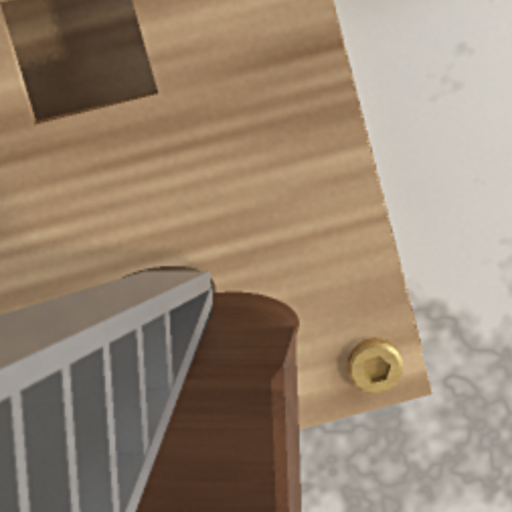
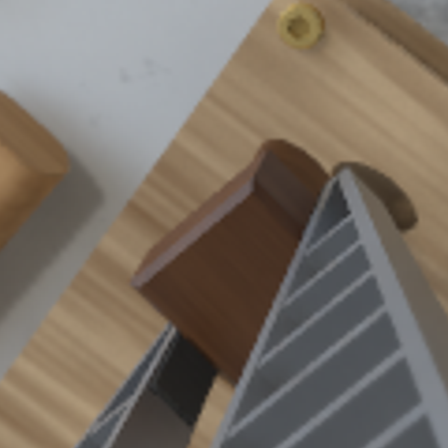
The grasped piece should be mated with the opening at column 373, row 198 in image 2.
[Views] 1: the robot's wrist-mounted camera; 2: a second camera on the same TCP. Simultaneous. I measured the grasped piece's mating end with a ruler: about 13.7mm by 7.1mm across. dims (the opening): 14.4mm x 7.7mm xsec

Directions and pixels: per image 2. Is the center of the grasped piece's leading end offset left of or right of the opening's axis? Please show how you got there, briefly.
Tip at [299, 178], opening at [373, 198]
Gap along the axis ≈ 11.5 mm
Pushed straight in, it lands at [322, 152]
Its miss has a component of 49.7 px left
Scale that way ≈ 6.95 px/mm
Offset = 49.7 / 6.95 = 7.2 mm
Answer: left

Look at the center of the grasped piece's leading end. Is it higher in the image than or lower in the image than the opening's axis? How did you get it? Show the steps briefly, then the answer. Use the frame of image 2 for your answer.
Tip at [299, 178], opening at [373, 198]
Gap along the axis ≈ 11.5 mm
Pushed straight in, it lands at [322, 152]
Its miss has a component of 43.9 px up in the image
Scale that way ≈ 6.88 px/mm
Offset = 43.9 / 6.88 = 6.4 mm
Answer: higher

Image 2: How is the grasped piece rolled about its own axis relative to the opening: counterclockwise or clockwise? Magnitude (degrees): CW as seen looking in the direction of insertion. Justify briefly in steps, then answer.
Across its tip, its midline runs from [264, 142] to [333, 214]
Matched to the opening, that would run from [256, 150] to [340, 207]
So it's rolled about 13° clockwise
Answer: clockwise, 13 deg

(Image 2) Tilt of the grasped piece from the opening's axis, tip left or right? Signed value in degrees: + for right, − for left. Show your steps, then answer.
Tip at [299, 178]
30 mm back along its center line: [253, 283]
If it were straight, that would be at [221, 264]
The difference has a component of 30.5 px right
At about 8.61 px/mm, that's 30.5 / 8.61 = 3.5 mm
Its rear end leans asin(3.5 / 30) = 7° that way, so its tip points left
Answer: -7

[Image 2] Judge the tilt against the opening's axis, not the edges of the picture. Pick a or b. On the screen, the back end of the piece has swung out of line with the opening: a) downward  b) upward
a

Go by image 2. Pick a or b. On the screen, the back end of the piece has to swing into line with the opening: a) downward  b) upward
b
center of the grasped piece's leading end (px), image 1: [235, 322]
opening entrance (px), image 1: [152, 301]
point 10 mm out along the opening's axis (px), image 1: [146, 333]
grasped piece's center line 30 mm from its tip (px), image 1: [183, 454]
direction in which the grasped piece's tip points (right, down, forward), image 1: [0.00, -0.25, 0.97]
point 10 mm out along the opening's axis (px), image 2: [355, 223]
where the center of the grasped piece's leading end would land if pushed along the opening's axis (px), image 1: [237, 286]

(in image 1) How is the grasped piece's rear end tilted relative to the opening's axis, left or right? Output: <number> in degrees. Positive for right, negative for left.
-7

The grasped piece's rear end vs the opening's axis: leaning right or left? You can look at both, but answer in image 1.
left

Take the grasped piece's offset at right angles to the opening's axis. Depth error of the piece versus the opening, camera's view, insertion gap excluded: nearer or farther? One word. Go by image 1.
nearer
